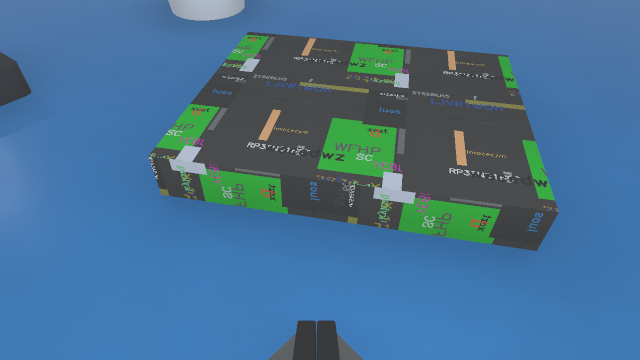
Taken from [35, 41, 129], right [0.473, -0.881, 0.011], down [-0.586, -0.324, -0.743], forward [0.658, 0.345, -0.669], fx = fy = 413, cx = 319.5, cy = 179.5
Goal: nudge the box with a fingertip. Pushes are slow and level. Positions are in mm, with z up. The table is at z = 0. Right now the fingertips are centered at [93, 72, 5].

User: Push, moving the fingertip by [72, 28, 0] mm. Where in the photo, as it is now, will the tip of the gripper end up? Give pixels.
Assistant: [338, 175]

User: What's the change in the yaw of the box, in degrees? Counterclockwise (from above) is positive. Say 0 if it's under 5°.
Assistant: 0

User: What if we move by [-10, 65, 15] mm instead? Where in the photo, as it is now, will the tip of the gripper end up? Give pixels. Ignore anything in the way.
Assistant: [131, 249]
